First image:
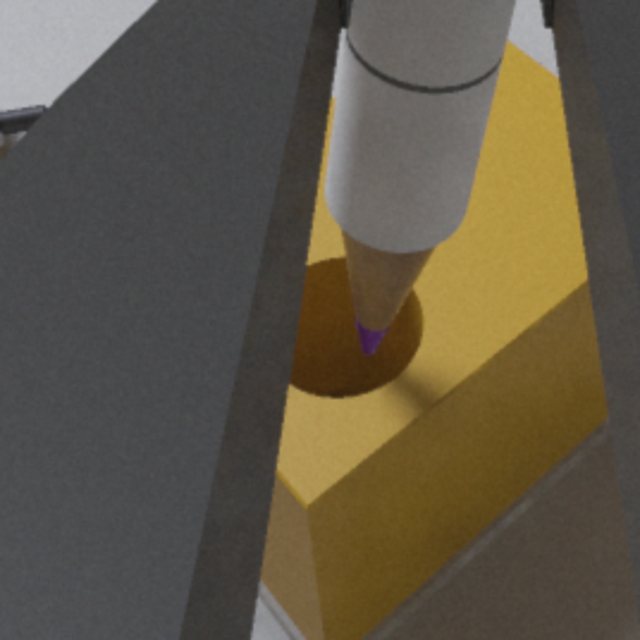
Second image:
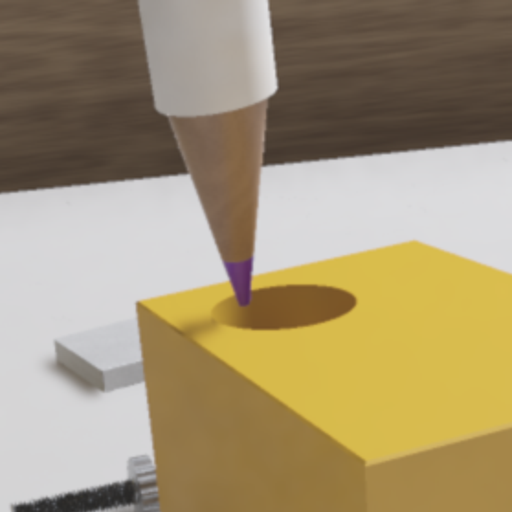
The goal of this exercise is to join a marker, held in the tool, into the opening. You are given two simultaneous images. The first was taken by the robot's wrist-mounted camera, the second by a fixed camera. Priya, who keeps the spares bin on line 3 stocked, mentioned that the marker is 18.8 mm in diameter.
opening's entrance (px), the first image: (342, 324)
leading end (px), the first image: (368, 349)
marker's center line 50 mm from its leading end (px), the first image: (410, 117)
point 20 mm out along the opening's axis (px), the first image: (335, 240)
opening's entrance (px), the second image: (283, 306)
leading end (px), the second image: (244, 303)
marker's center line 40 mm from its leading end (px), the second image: (211, 66)
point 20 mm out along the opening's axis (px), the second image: (275, 189)
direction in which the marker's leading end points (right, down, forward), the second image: [0.19, 0.84, 0.51]
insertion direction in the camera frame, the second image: [0.13, 0.91, 0.40]
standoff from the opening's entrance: 1.8 mm
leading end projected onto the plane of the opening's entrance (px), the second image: (244, 314)
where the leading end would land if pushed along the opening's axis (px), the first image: (368, 356)
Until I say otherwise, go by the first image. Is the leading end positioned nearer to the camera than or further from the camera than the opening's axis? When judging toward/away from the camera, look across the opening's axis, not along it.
nearer
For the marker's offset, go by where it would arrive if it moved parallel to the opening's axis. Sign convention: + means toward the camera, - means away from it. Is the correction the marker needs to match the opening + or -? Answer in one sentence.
The correction is -.
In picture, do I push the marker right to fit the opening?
No
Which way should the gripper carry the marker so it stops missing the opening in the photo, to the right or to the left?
It should carry it to the left.
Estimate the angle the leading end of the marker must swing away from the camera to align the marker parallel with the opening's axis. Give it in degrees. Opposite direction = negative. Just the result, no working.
-1
